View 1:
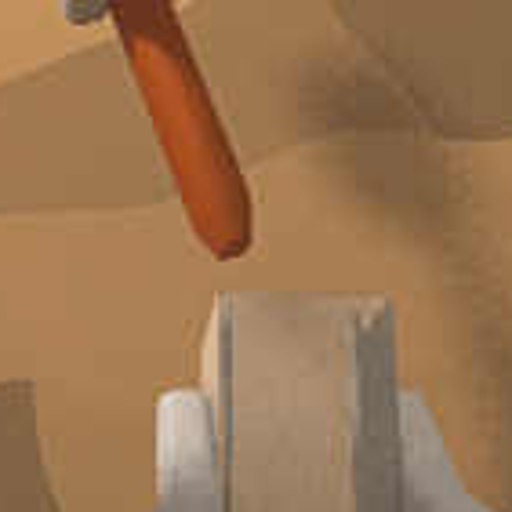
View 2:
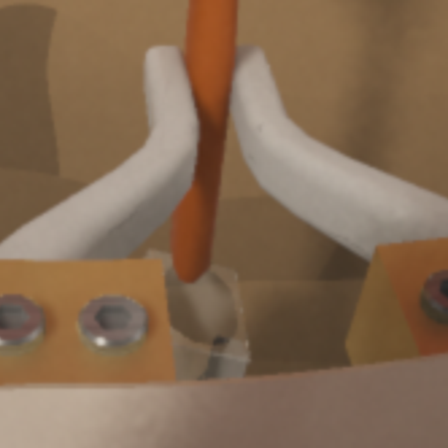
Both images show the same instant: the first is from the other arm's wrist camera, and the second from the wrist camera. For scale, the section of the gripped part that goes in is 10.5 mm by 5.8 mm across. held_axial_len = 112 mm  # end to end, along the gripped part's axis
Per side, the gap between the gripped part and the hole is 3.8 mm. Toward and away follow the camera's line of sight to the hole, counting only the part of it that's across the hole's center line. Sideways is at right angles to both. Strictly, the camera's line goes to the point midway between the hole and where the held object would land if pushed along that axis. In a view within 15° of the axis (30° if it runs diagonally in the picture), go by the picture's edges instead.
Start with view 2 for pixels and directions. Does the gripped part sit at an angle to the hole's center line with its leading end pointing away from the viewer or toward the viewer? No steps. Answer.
Away
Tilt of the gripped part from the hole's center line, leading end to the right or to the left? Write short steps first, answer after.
Leading end at [187, 269]
30 mm back along its center line: [203, 117]
If it were straight, that would be at [273, 126]
The difference has a component of 63.5 px to the left
At about 7.19 px/mm, that's 63.5 / 7.19 = 8.8 mm
Its tail end leans asin(8.8 / 30) = 17° that way, so its leading end points to the right
=> Right
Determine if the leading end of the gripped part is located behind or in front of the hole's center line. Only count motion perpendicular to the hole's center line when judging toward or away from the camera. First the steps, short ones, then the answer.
View 2: leading end at [187, 269], hole at [199, 302]
View 1: leading end at [235, 248], hole at [289, 322]
Let g be the gap along the axis, d the offset away from view 2's camera, and s the offset to the right in view 2
s ≈ -4.6 mm
In view 2 it looks 3.6 mm out along the axis: 0.75 g + 0.66 d + 0.01 s = 3.6
In view 1 it looks 7.8 mm out along the axis: 0.96 g - 0.26 d + 0.09 s = 7.8
Solving: g = 7.7 mm, d = -3.2 mm
=> In front
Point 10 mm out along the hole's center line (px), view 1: [286, 231]
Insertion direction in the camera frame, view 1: [-0.01, 0.93, -0.38]
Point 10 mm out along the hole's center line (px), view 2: [225, 263]
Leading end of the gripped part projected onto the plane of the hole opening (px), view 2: [168, 299]
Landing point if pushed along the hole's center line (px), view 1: [236, 320]
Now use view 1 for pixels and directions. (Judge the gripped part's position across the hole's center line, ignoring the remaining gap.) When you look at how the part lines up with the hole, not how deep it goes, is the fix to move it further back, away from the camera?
Yes
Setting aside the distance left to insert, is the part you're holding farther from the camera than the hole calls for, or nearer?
Nearer
